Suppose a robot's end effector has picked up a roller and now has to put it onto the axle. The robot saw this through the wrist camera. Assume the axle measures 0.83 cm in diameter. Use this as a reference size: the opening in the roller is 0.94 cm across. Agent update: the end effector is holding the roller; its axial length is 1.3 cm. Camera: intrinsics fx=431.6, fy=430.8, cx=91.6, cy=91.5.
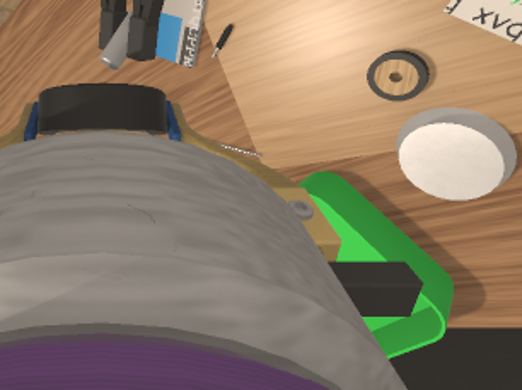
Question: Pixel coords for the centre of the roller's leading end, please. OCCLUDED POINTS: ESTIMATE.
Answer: [102, 94]
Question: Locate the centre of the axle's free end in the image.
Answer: [108, 64]
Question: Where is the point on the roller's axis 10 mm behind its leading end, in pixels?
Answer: [102, 123]
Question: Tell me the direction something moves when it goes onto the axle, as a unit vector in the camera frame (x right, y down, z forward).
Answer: [0.54, -0.83, 0.14]
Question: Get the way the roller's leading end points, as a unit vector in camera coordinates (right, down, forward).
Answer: [0.00, -0.99, 0.16]
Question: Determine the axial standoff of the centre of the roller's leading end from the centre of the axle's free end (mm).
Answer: 11.2 mm
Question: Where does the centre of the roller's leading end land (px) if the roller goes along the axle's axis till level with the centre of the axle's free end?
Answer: [119, 66]
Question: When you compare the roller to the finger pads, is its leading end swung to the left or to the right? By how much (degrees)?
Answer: 0 deg
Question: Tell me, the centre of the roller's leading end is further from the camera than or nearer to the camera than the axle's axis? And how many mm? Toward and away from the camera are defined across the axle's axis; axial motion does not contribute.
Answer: Unclear from this view: probably between 10.0 mm nearer and 2.0 mm further. I'd look again from closer, or from another side.
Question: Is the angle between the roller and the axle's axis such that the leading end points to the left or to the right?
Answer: Left
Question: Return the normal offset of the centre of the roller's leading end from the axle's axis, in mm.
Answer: 7.9 mm
